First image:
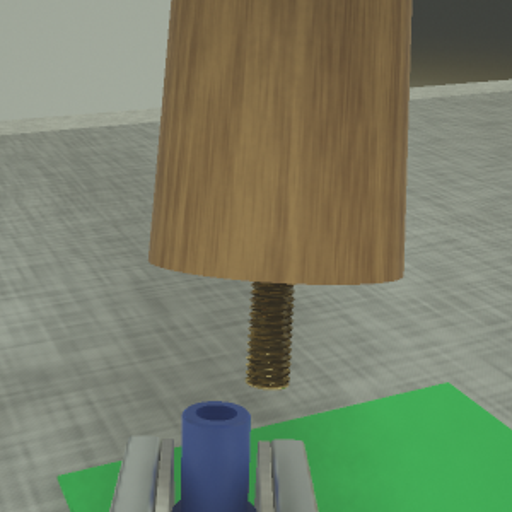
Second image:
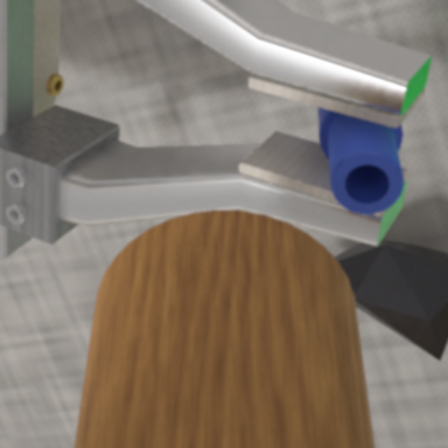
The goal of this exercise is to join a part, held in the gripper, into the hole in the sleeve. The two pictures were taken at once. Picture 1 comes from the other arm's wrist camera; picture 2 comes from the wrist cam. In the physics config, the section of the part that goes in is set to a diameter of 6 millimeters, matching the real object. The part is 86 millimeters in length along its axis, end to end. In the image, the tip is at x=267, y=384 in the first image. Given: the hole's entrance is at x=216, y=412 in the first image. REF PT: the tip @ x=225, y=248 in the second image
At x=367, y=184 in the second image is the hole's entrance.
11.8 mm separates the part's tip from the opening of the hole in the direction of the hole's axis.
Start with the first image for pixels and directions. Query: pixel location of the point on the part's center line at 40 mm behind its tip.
x=285, y=74

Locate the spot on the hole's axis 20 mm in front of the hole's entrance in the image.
x=218, y=288

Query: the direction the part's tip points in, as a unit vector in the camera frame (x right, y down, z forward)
[-0.05, 0.99, 0.09]

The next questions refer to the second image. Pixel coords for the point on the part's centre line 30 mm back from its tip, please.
x=224, y=406

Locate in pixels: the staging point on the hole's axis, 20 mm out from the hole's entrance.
x=377, y=259

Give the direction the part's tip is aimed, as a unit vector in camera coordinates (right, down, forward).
[0.02, -0.41, 0.91]

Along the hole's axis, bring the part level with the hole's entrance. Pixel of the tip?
x=231, y=205

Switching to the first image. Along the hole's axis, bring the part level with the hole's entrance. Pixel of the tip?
x=264, y=469

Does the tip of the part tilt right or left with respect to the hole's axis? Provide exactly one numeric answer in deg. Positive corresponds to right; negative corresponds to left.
-2

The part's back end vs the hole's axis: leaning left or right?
Right

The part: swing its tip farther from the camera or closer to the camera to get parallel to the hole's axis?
Farther

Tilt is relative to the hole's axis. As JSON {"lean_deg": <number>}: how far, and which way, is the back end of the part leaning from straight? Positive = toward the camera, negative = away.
{"lean_deg": -5}

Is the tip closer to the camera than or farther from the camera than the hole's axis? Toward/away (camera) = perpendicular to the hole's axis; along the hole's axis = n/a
Closer

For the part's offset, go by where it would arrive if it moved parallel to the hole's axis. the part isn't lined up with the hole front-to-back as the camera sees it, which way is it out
forward, toward the camera

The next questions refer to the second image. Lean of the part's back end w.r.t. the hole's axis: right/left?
Right
